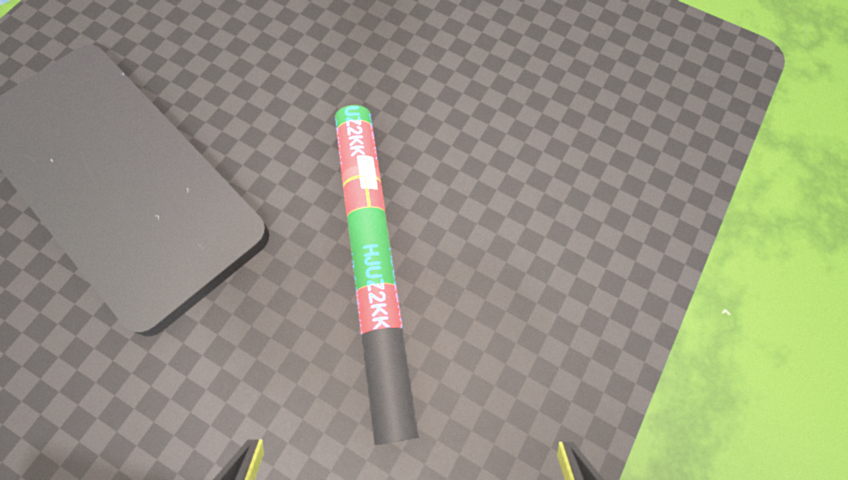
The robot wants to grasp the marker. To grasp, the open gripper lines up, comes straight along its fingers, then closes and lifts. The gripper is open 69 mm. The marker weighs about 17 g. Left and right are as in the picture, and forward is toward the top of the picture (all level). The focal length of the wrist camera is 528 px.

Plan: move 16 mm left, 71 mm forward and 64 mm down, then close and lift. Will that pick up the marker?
No.

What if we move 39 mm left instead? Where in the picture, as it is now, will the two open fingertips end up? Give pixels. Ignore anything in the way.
[93, 446] and [391, 448]

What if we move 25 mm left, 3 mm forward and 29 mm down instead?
[203, 435] and [444, 437]

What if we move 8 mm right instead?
[295, 446] and [589, 448]

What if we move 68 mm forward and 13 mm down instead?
[299, 205] and [526, 209]

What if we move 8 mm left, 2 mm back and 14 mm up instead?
[207, 454] and [538, 457]

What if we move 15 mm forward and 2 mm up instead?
[267, 380] and [554, 383]

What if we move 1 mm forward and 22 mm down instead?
[285, 442] and [536, 445]
